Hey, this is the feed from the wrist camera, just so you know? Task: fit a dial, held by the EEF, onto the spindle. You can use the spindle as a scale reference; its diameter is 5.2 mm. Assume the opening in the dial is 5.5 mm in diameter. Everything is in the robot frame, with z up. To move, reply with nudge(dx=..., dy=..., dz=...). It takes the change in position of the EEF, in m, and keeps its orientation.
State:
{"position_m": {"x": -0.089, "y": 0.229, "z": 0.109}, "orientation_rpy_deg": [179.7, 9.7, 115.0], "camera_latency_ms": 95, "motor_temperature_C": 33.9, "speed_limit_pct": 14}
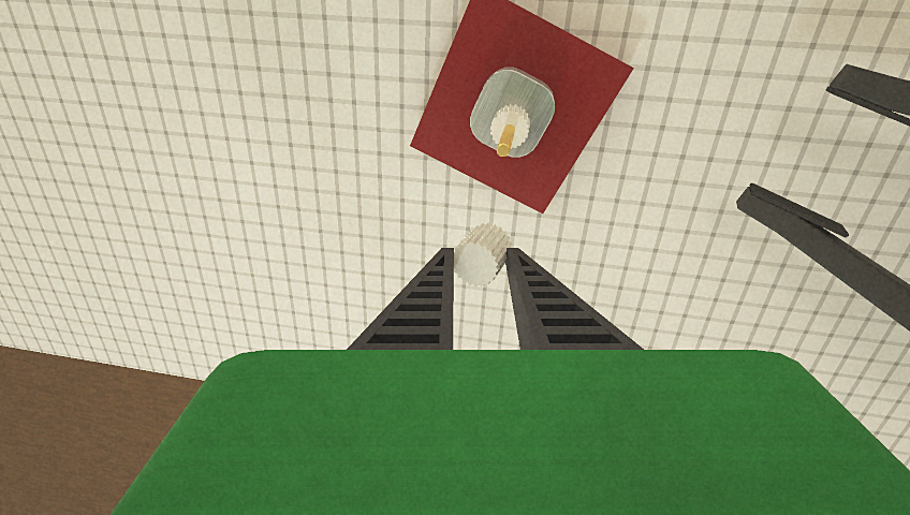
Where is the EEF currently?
{"x": -0.089, "y": 0.229, "z": 0.109}
